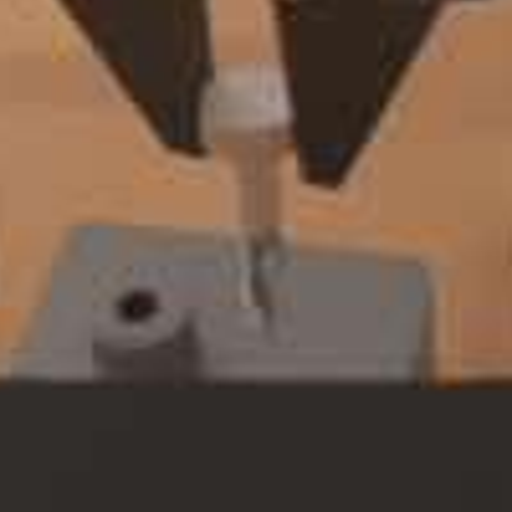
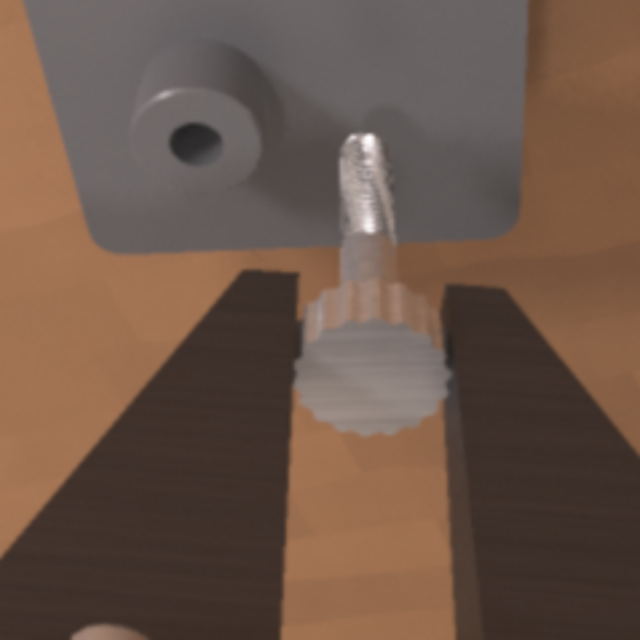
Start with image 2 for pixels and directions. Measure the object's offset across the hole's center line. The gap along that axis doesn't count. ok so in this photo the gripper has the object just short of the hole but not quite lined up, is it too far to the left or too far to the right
too far to the right
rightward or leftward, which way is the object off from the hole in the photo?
rightward
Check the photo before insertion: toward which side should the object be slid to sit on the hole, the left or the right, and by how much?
The left, 20.3 mm
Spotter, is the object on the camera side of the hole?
Yes
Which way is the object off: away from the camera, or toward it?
toward
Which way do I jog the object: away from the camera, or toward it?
away
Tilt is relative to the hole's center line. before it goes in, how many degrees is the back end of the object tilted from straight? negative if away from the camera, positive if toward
+7°
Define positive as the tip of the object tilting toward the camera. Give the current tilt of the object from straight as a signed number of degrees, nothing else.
-7
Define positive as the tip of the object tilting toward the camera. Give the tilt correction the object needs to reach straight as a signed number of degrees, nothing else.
7
